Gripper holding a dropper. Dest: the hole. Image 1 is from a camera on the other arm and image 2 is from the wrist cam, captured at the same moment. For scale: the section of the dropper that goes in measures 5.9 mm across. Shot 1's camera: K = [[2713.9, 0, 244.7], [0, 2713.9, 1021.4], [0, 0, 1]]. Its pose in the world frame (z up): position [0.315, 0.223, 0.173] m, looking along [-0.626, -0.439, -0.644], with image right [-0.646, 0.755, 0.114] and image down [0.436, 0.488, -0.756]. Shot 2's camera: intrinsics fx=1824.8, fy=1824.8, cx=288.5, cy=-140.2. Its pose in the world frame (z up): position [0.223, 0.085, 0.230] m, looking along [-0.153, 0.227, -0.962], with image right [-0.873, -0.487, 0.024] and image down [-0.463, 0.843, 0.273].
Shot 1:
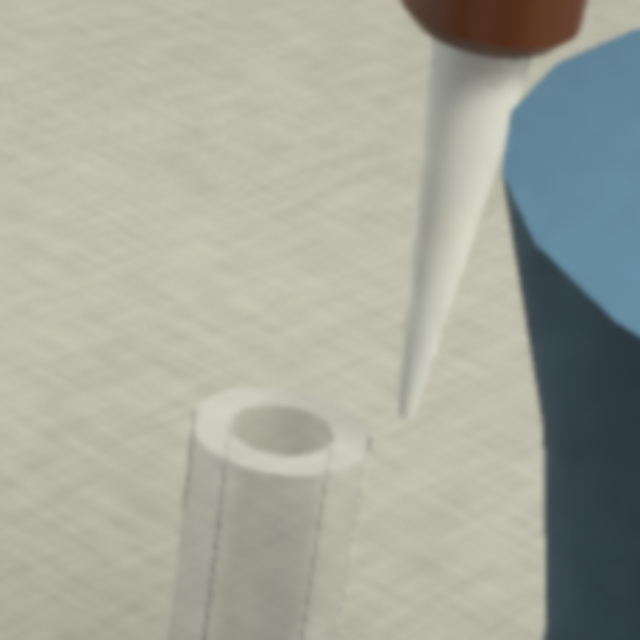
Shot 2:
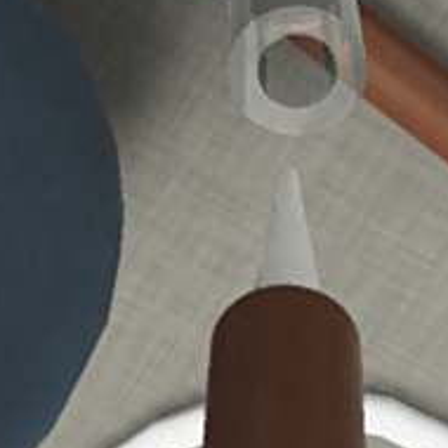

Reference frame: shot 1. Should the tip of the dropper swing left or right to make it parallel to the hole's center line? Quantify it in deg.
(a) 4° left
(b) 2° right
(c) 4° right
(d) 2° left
b

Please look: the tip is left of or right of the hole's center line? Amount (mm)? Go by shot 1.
right, 7.4 mm

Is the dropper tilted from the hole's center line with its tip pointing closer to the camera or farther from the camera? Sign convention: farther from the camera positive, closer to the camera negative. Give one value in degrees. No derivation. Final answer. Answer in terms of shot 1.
2

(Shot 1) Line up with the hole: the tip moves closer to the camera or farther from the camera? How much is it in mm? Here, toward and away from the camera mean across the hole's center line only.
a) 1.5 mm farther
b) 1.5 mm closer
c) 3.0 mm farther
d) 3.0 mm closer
a

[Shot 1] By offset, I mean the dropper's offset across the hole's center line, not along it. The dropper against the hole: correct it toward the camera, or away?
away
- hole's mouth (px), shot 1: [281, 430]
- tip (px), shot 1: [405, 413]
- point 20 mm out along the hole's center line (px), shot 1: [323, 118]
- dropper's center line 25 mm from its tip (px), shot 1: [489, 14]
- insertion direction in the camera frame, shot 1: [-0.11, 0.76, 0.64]
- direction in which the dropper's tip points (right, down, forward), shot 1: [-0.14, 0.73, 0.67]
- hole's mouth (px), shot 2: [297, 71]
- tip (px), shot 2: [289, 173]
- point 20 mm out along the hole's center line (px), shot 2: [305, 180]
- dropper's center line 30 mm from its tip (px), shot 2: [284, 391]
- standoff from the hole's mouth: 3.2 mm
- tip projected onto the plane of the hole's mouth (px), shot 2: [288, 156]
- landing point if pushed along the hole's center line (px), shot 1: [397, 459]
